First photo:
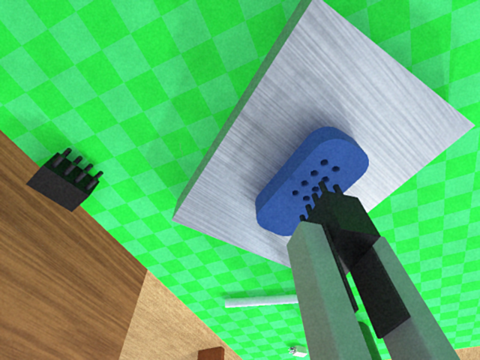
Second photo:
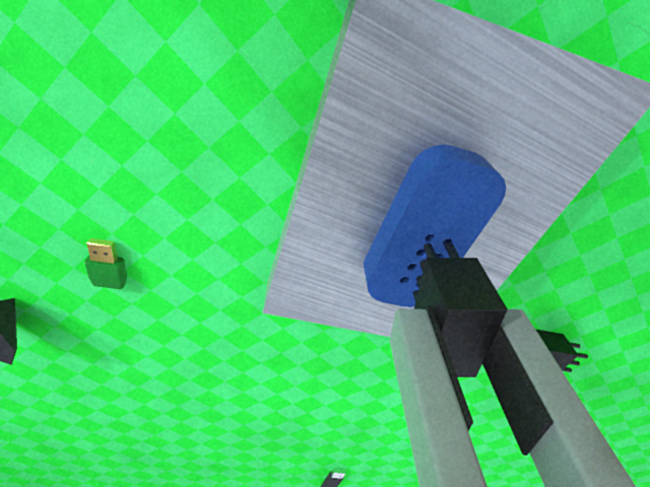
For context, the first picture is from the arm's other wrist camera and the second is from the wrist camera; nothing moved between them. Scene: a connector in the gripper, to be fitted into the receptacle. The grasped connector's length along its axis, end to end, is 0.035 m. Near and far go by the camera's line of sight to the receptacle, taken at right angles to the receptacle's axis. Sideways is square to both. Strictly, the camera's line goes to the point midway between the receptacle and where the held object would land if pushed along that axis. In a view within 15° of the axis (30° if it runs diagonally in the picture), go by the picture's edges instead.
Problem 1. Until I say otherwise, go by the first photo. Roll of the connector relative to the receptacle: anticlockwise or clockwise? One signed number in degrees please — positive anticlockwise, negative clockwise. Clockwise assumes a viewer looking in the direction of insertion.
16.4
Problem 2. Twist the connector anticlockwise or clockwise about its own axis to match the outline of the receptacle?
Clockwise
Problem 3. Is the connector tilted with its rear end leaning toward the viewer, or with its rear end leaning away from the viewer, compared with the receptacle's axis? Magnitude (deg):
Away, 0.6 degrees
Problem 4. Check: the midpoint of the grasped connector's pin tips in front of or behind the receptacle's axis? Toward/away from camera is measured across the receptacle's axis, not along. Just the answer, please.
Behind
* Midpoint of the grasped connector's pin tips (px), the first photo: (318, 202)
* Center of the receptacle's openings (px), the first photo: (314, 181)
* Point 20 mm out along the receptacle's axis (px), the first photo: (325, 206)
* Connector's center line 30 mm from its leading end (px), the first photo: (336, 248)
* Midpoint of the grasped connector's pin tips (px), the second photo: (432, 270)
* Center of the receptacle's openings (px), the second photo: (425, 262)
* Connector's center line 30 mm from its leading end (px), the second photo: (457, 333)
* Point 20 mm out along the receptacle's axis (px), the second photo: (439, 297)
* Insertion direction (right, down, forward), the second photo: [-0.01, -0.59, 0.81]
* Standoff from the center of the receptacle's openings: 0.0110 m
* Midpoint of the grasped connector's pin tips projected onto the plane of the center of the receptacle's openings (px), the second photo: (424, 253)
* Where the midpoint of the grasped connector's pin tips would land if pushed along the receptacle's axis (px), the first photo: (313, 189)
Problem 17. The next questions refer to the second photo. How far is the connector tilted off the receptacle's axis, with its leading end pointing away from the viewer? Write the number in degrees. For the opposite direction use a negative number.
0.5
